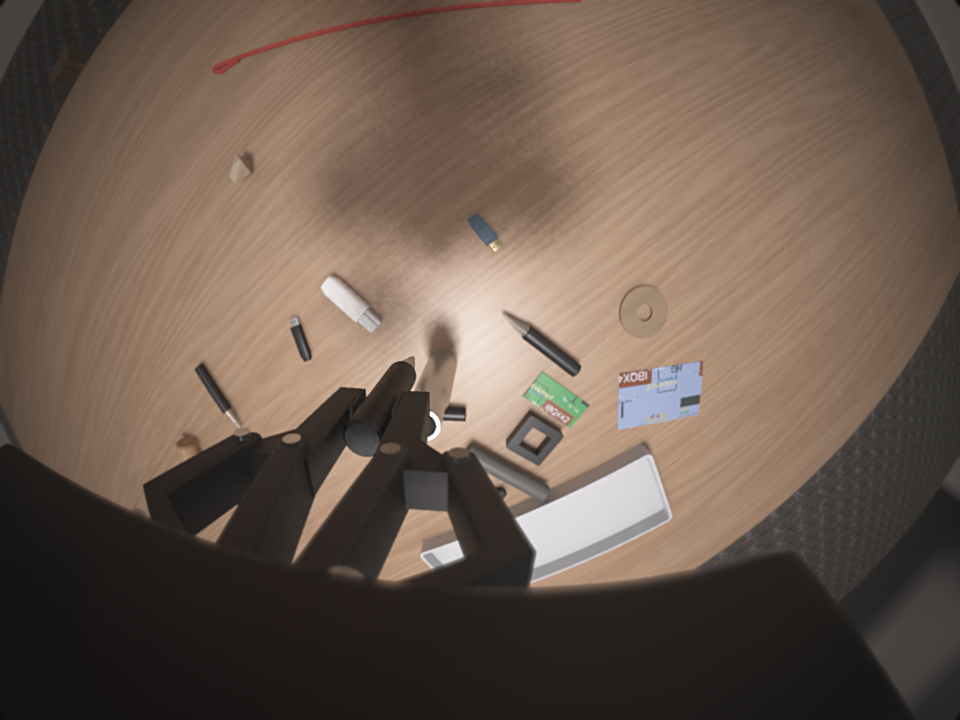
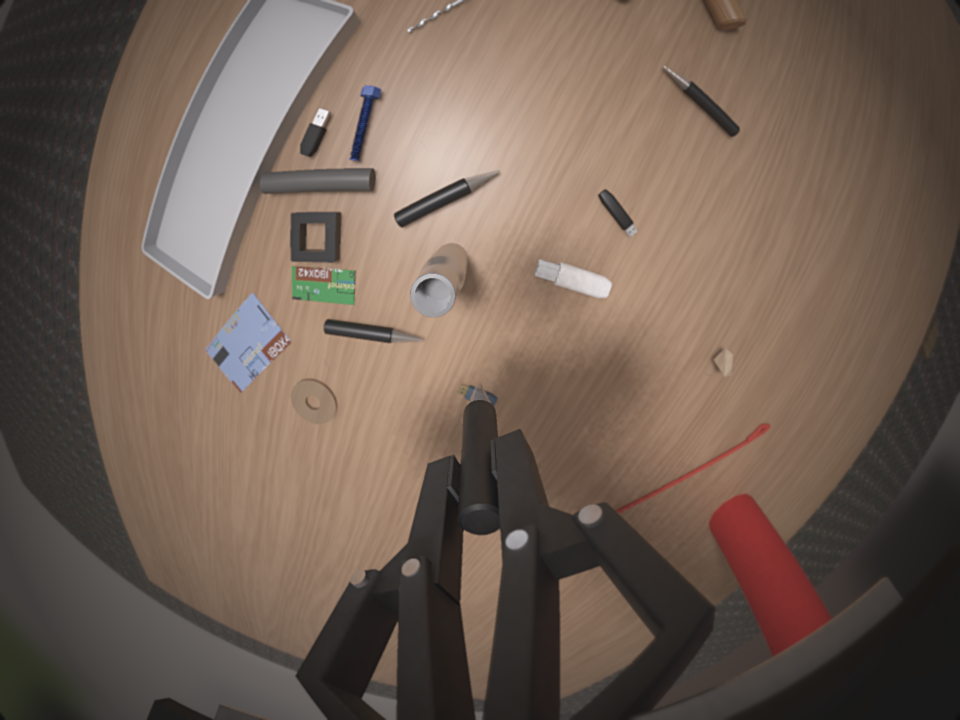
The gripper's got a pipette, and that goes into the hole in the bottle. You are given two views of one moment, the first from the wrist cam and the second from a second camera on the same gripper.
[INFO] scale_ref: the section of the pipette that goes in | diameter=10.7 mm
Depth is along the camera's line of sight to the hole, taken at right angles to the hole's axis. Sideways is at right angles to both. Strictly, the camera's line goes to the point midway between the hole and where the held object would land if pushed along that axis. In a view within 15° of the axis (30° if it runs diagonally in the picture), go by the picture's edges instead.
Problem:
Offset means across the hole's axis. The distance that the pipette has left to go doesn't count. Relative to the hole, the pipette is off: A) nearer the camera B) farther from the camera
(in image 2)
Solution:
B
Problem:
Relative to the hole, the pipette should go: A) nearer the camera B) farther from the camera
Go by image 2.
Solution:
A
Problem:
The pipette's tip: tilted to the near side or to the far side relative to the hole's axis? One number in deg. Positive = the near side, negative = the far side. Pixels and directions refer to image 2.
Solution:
0
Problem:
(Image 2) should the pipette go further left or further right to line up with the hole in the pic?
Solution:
further left
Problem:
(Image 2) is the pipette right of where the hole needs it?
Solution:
yes
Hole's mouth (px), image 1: (422, 425)
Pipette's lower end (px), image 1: (412, 358)
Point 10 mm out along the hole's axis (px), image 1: (419, 434)
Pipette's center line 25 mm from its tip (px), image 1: (401, 376)
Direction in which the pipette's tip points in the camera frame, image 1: [0.02, -0.30, 0.95]
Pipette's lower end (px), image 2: (479, 385)
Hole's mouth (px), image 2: (432, 295)
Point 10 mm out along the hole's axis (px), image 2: (429, 301)
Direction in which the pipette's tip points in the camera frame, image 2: [-0.01, -0.40, 0.92]
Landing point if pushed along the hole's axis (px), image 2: (479, 372)
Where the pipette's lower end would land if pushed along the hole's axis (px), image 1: (416, 351)
